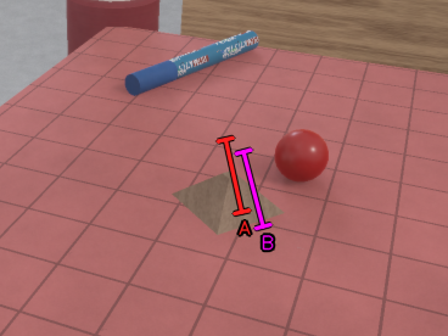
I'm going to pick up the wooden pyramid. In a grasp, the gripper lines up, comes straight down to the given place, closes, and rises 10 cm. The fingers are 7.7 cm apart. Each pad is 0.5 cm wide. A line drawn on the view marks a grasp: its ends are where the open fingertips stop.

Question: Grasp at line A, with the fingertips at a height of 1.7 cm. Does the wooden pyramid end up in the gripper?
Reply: No
